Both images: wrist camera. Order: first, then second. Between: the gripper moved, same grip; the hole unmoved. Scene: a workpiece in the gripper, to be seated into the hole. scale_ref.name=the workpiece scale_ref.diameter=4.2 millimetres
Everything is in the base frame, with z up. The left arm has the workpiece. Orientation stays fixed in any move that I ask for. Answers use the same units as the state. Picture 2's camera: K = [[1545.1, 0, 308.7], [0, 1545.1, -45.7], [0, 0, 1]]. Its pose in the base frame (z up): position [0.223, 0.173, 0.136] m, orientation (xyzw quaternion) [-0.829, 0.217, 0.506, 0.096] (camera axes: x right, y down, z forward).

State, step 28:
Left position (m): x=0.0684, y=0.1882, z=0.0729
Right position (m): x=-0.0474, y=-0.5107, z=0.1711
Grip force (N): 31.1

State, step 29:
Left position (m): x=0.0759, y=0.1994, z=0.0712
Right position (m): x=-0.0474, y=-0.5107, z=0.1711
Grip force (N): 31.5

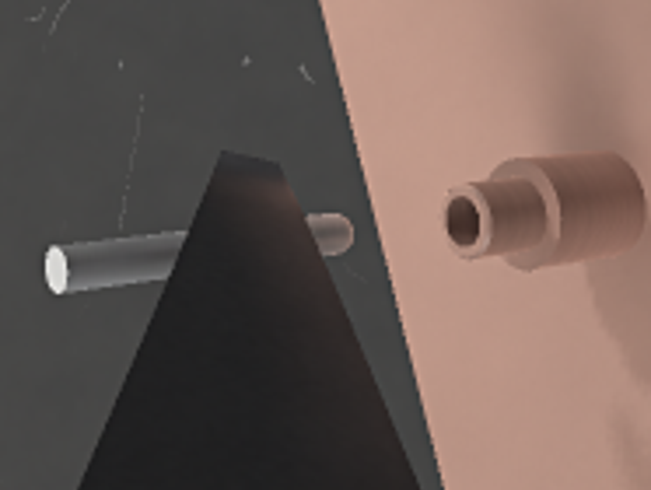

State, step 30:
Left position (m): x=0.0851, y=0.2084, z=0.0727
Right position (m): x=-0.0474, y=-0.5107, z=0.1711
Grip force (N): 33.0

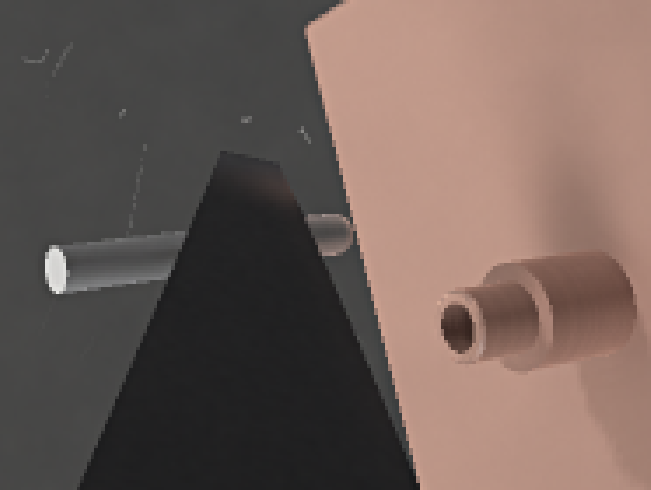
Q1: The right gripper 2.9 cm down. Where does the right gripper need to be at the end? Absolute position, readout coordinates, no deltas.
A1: x=-0.0474, y=-0.5107, z=0.1421
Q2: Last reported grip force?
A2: 33.0 N
